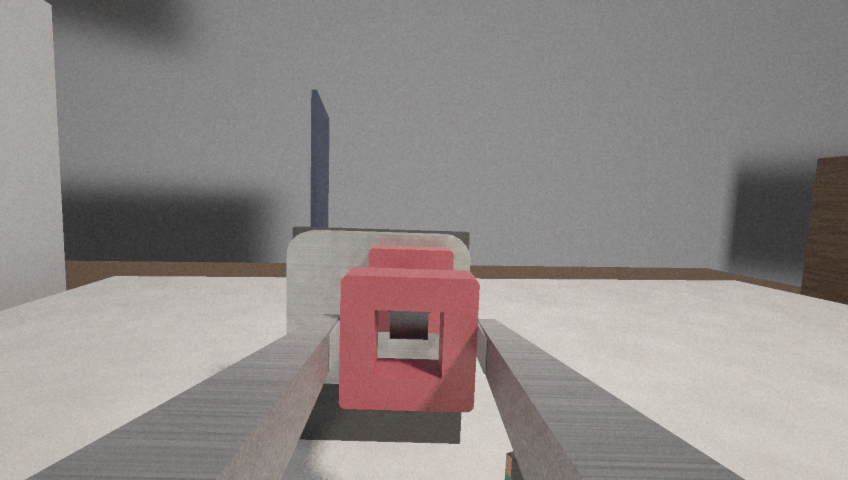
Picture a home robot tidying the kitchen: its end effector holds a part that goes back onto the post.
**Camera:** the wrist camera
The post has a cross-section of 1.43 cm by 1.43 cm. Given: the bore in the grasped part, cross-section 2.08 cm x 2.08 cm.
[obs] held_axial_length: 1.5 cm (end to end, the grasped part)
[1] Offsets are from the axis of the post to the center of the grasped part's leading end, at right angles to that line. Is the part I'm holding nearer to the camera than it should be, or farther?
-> It's nearer than it should be.
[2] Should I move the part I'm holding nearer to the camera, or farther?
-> I should move it farther.
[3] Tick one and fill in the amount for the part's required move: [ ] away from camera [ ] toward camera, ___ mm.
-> Away from camera, 0.9 mm
